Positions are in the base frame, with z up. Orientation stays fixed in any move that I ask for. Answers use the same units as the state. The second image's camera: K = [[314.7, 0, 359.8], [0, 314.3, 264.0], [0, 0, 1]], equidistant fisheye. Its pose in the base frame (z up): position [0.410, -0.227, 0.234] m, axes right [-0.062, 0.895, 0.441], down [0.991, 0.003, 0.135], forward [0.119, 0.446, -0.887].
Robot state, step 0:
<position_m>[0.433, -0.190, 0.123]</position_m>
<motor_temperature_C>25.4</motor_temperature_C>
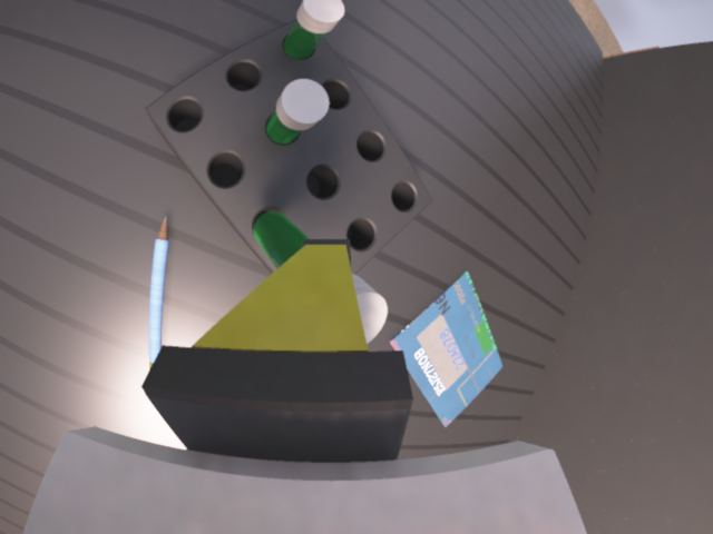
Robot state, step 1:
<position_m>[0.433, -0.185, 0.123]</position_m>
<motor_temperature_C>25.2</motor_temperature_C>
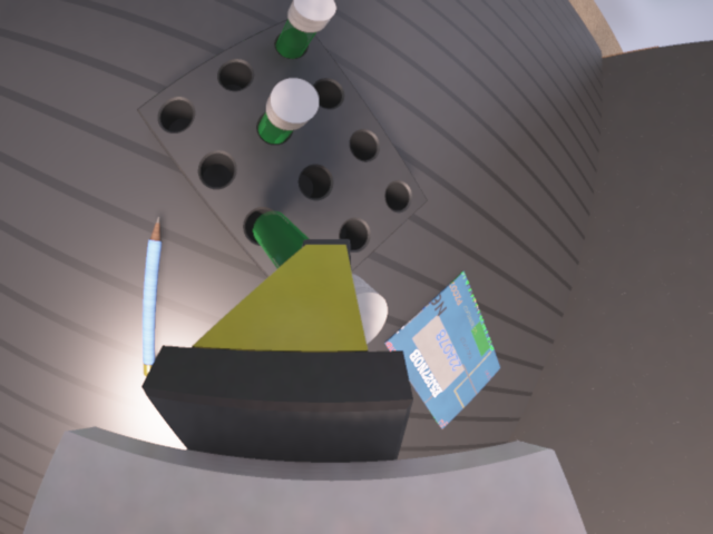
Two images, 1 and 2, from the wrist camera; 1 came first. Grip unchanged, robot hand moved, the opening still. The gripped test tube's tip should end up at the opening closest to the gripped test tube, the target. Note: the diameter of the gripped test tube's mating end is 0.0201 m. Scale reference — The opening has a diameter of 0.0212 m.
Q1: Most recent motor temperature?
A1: 25.2 C
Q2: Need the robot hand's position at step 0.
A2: [0.433, -0.190, 0.123]
